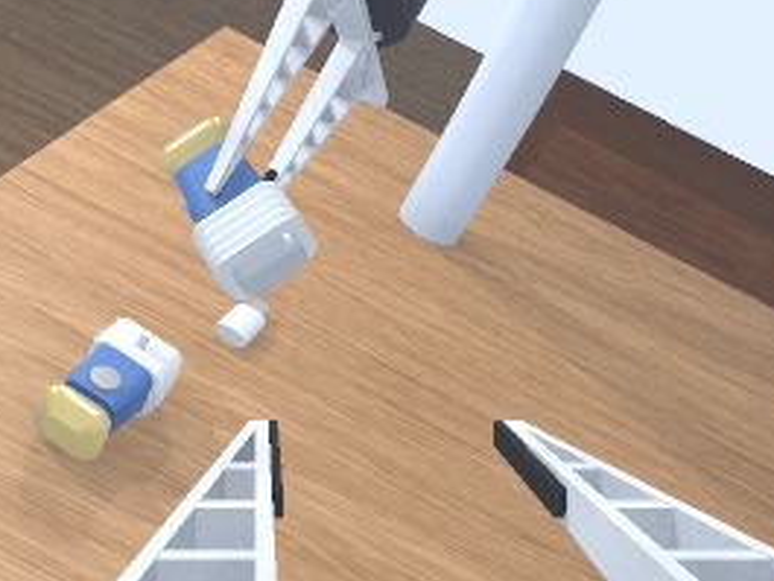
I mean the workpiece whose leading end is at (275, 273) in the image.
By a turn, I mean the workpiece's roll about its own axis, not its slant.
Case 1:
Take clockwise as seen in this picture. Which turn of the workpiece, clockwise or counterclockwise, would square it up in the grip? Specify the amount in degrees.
3° clockwise
